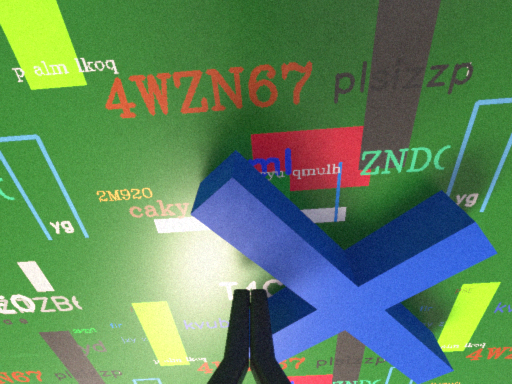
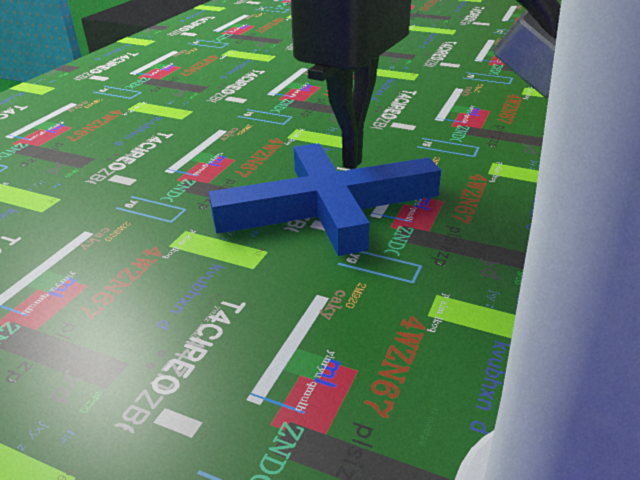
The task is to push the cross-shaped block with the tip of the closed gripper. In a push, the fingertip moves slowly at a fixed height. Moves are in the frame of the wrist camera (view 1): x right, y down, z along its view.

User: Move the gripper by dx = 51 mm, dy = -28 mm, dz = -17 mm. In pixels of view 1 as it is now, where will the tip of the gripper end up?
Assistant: (387, 236)

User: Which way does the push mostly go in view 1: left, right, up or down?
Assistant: right

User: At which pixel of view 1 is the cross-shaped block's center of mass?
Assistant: (344, 289)

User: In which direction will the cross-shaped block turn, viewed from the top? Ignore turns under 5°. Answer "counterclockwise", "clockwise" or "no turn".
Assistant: clockwise
